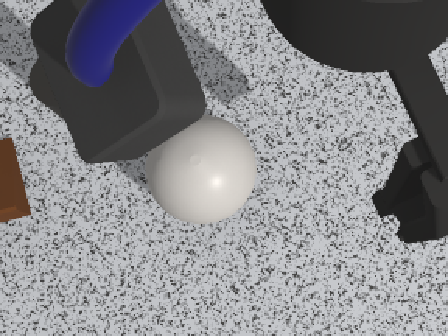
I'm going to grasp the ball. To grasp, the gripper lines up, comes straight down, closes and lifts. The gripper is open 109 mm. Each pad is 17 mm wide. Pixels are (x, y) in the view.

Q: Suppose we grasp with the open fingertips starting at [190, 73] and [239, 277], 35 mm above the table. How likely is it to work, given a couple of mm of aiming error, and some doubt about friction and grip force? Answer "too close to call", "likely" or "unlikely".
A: likely
